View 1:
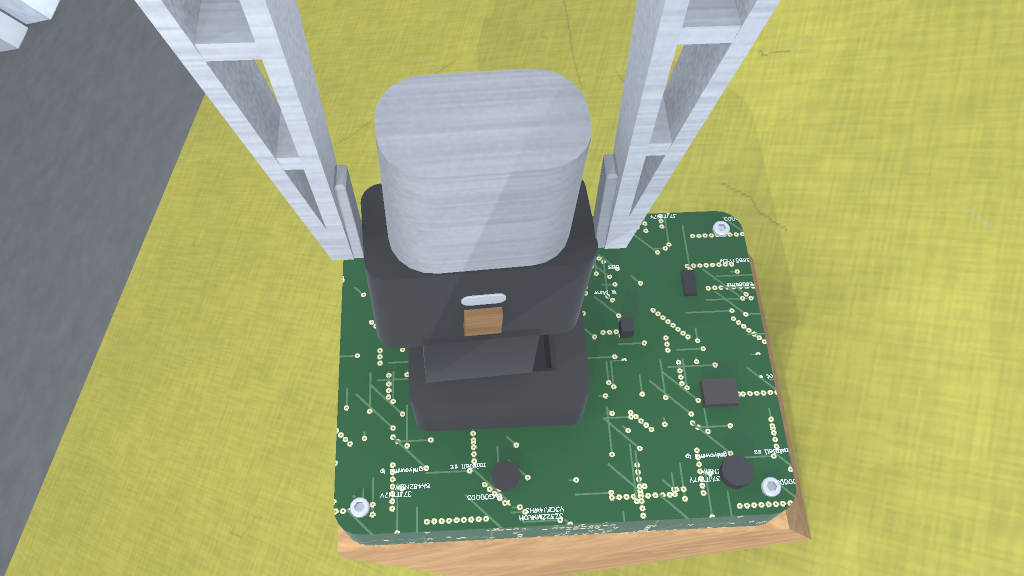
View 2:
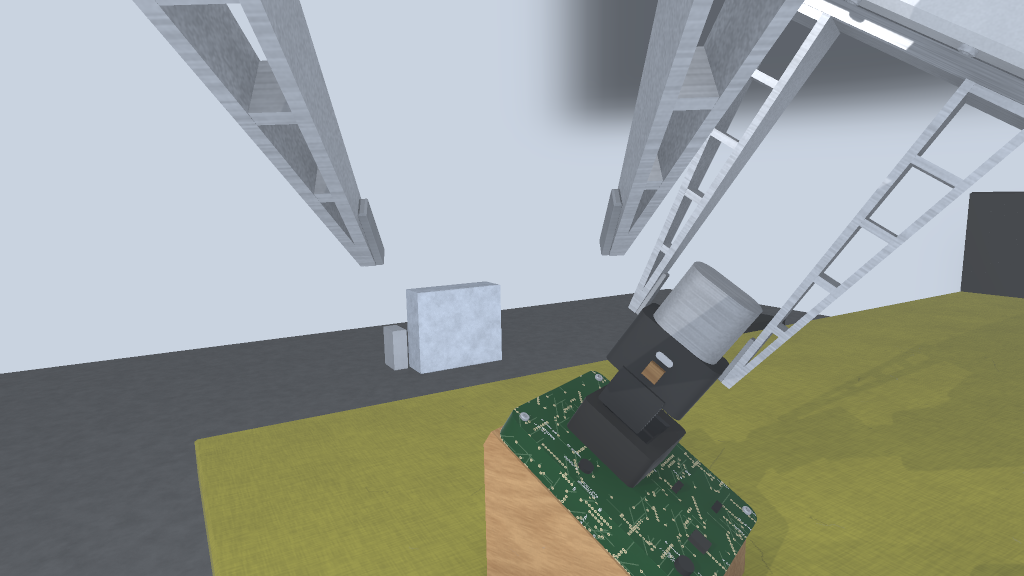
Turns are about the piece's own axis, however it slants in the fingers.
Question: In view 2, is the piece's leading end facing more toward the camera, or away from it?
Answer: Away
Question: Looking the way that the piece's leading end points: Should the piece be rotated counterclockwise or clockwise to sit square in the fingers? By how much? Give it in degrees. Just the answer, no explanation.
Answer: 4° clockwise
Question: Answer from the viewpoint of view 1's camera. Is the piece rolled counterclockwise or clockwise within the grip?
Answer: Counterclockwise
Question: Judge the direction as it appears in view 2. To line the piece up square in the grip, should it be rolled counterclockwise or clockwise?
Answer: Clockwise
